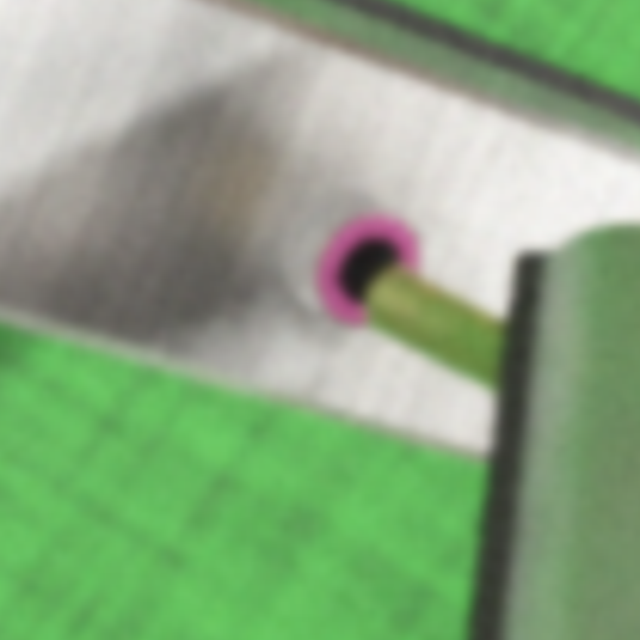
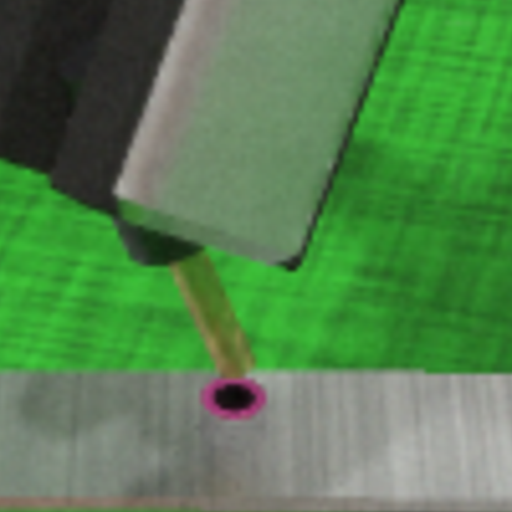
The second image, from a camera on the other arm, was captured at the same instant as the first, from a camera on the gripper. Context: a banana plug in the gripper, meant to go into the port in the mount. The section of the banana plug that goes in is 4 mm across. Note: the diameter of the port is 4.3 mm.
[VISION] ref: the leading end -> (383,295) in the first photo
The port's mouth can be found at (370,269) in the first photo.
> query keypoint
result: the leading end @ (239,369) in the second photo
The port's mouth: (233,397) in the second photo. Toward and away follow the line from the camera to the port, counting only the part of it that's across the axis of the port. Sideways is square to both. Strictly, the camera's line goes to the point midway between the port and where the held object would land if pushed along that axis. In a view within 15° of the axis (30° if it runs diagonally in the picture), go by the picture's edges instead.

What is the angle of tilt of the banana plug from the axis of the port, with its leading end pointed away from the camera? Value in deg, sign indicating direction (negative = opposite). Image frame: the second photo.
0
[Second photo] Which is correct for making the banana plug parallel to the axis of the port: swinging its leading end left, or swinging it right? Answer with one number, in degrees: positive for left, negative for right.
21
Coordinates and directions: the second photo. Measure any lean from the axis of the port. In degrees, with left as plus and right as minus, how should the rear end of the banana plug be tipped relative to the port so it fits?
-21°
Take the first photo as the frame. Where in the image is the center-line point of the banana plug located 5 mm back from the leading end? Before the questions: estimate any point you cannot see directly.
(449,329)
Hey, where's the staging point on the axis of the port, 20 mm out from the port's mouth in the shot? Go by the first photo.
(550,384)
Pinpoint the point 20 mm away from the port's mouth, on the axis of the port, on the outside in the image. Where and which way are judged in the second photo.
(236,236)
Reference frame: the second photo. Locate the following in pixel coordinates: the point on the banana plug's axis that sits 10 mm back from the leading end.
(204,295)
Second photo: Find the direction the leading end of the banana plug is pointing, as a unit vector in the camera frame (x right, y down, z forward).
[0.35, 0.68, 0.64]
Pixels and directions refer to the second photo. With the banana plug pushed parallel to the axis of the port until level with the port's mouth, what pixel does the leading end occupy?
(238,393)
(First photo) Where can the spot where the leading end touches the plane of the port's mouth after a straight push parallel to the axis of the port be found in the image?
(357,278)
